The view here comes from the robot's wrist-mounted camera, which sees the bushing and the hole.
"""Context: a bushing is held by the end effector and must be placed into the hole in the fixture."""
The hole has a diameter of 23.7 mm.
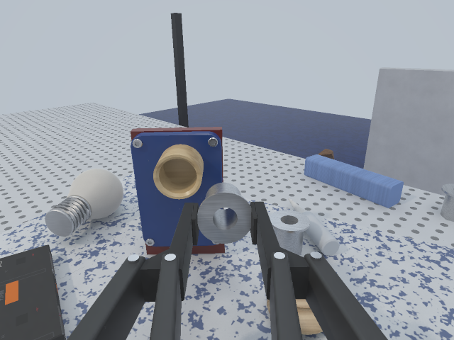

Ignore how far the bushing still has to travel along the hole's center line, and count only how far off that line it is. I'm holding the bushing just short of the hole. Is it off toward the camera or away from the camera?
It's off away from the camera.

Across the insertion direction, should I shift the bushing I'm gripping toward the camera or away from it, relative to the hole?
I should shift it toward the camera.

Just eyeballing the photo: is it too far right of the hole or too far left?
It's too far right.

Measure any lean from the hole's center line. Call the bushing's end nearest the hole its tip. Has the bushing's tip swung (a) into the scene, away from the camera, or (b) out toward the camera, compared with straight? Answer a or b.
a

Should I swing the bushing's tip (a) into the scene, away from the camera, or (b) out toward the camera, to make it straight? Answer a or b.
b

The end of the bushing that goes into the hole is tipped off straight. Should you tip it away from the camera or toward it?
toward
